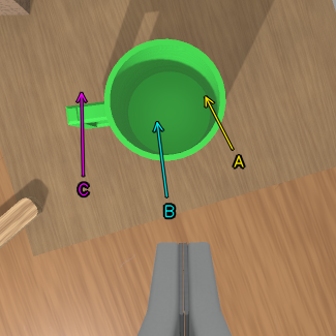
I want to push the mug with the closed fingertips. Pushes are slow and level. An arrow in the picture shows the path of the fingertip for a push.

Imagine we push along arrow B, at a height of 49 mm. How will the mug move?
It slides along with almost no turn.
